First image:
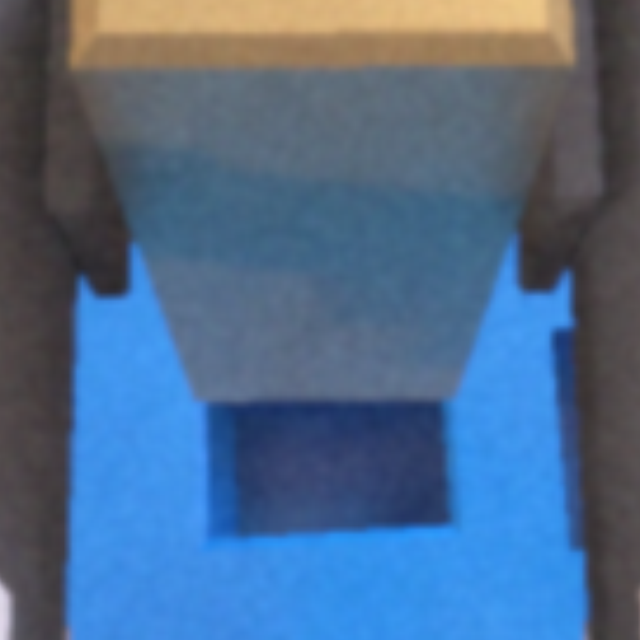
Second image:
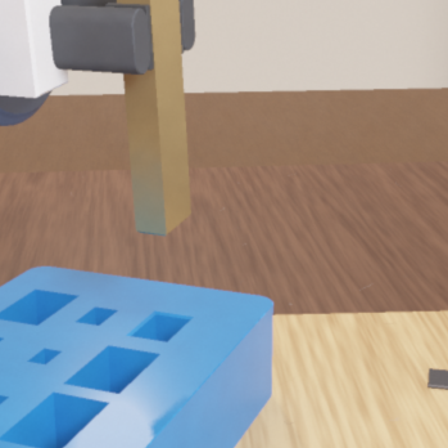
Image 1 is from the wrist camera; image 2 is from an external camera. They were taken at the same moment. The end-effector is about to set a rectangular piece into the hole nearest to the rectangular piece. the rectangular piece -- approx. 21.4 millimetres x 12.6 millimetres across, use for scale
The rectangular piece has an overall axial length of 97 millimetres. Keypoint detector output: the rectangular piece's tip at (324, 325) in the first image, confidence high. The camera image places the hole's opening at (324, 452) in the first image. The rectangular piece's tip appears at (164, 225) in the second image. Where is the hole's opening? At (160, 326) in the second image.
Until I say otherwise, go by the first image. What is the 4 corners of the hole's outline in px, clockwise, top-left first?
(202, 381), (440, 366), (451, 525), (206, 539)
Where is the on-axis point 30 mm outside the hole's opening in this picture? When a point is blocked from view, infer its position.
(291, 408)
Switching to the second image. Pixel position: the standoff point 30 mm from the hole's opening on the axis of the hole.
(158, 254)
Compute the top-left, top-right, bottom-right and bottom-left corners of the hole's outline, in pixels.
(129, 334), (155, 312), (190, 317), (165, 340)
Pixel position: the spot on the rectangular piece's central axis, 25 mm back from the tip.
(159, 162)
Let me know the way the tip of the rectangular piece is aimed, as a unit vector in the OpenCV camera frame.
[0.04, 0.92, 0.39]
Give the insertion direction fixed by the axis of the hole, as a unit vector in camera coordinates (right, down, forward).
[0.00, 0.95, 0.31]
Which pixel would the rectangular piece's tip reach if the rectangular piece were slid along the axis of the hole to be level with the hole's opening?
(166, 331)
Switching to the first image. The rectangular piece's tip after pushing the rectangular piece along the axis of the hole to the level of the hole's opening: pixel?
(366, 403)
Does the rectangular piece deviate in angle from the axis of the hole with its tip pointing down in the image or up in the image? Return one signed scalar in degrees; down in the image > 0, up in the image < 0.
0
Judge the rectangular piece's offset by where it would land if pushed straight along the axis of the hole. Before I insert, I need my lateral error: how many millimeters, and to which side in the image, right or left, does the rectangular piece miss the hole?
4.2 mm, right
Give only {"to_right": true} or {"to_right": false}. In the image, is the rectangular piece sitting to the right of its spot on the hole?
{"to_right": true}
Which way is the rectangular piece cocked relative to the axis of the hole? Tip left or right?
left
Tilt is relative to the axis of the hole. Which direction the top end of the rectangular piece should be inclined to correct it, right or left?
It should be inclined to the left.
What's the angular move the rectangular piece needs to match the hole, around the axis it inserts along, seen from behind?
2 degrees counterclockwise
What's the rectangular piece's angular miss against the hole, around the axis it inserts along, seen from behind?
2 degrees clockwise
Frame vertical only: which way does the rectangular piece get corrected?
Toward the bottom
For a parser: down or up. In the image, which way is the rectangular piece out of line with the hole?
up
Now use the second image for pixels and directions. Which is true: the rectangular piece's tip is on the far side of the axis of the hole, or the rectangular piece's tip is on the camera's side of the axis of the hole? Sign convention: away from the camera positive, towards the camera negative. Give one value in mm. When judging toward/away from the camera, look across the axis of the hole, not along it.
-6.0
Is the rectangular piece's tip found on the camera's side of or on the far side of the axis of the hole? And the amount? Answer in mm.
6.0 mm to the camera's side
